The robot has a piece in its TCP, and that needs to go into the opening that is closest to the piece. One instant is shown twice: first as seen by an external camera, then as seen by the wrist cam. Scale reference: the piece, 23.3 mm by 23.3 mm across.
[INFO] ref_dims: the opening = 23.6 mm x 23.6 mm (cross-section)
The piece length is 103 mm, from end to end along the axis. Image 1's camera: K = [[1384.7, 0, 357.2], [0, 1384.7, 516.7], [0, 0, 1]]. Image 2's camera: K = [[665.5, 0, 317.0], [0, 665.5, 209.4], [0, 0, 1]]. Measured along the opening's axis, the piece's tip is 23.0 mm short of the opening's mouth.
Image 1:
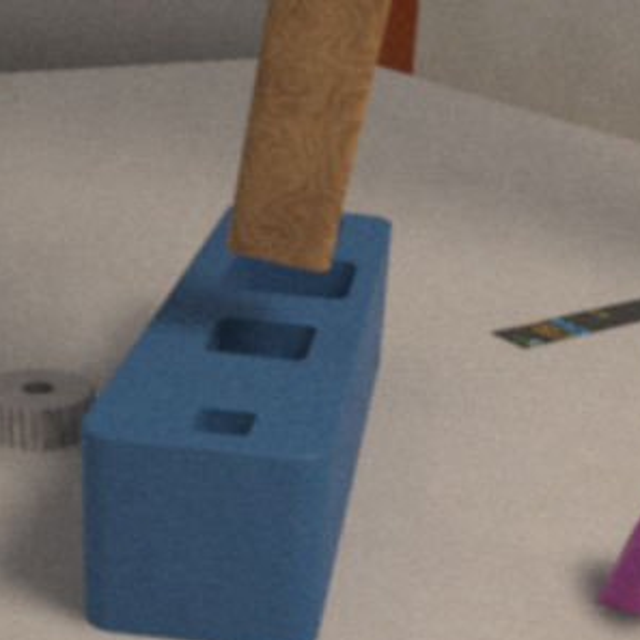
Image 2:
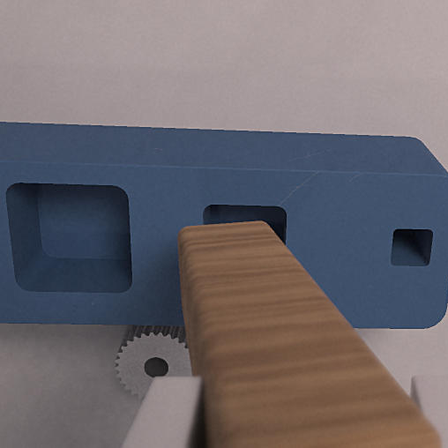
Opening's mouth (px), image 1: (261, 338)
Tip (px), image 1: (281, 237)
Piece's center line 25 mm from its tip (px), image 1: (302, 135)
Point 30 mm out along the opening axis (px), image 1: (267, 210)
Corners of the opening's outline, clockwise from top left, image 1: (220, 316), (318, 326), (305, 361), (201, 350)
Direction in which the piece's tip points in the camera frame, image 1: [-0.21, 0.76, 0.61]
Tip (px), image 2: (226, 268)
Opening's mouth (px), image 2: (244, 243)
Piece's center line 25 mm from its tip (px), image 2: (239, 299)
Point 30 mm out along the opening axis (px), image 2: (239, 291)
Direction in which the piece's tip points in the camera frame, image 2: [-0.24, -0.19, 0.95]
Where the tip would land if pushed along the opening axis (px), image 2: (231, 233)
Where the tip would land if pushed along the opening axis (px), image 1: (277, 334)

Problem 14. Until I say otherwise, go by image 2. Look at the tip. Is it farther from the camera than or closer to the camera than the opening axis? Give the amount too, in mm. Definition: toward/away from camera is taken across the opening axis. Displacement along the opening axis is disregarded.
2.6 mm closer

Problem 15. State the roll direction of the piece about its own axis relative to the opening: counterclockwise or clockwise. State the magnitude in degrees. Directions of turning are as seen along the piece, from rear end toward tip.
3 degrees counterclockwise

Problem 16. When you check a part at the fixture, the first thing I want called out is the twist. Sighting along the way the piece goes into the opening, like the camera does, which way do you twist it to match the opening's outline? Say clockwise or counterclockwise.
clockwise

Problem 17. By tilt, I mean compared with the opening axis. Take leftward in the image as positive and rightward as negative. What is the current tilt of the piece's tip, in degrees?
9°

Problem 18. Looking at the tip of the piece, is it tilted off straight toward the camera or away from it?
Away
